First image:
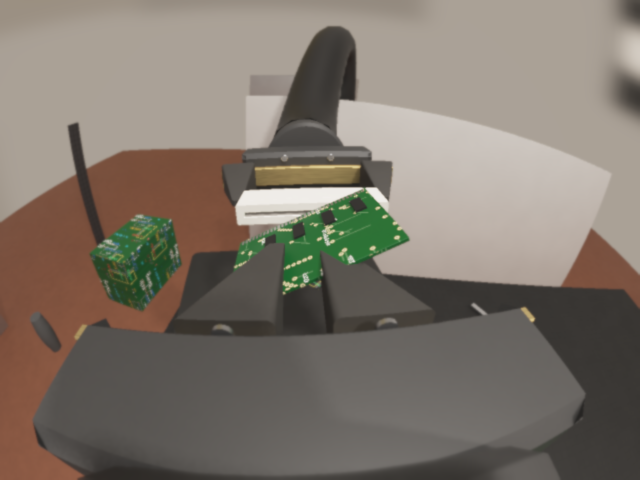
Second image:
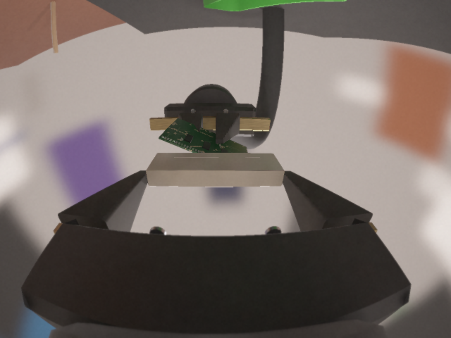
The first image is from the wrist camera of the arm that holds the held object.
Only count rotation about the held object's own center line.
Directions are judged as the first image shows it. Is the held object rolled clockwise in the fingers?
no

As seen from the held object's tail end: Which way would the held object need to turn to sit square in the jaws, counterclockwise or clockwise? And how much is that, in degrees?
clockwise, 23°

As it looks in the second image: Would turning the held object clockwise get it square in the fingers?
no
